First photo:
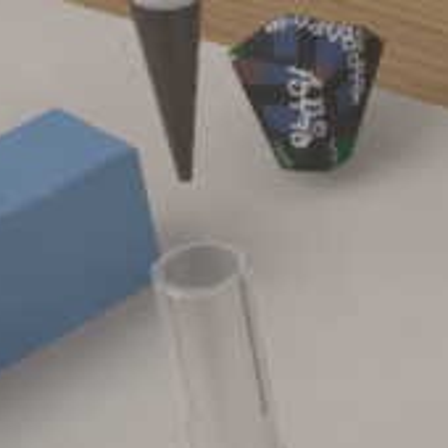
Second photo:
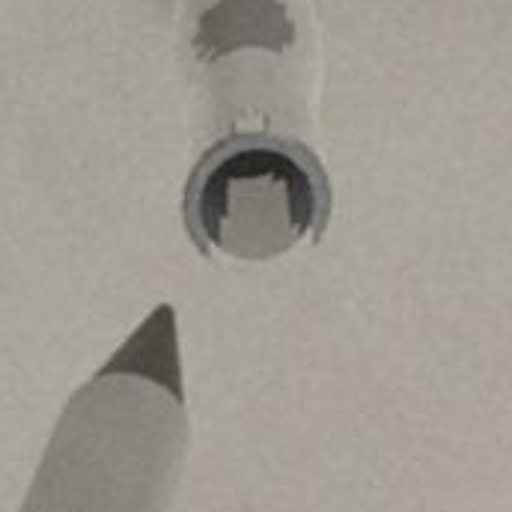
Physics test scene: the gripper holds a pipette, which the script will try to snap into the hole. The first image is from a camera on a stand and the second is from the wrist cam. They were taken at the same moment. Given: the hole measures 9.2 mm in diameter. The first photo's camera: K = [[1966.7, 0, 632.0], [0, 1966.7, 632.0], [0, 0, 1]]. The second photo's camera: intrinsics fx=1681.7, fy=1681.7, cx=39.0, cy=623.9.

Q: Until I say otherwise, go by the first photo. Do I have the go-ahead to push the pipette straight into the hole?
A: No. Tilt the pipette's back end 4.3° left and 3.1° to the near side, pivoting on its tip. Move the pipette 10 mm to the near side. Then push it straight in.

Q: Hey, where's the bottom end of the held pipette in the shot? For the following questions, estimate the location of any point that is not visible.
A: (185, 179)

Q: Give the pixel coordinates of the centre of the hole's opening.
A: (200, 266)

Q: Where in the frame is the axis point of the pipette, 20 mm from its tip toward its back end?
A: (167, 22)

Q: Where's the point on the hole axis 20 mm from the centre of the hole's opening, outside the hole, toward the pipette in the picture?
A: (171, 119)

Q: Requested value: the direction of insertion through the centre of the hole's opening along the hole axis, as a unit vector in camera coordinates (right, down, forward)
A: [0.01, 0.70, 0.71]

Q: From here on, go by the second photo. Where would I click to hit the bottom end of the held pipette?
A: (164, 313)

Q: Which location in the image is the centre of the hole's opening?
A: (256, 205)

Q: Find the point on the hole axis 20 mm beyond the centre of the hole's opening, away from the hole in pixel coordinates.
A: (263, 293)

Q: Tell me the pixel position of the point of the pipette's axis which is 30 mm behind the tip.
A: (111, 474)

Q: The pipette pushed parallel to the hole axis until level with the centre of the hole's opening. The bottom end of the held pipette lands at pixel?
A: (166, 286)

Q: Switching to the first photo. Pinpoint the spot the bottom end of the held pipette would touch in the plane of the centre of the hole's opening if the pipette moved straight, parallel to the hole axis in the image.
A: (193, 222)

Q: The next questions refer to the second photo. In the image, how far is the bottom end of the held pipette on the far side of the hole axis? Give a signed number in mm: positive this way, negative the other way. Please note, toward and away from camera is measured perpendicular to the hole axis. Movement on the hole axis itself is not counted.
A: +7

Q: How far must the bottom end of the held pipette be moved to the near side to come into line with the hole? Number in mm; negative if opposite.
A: +7
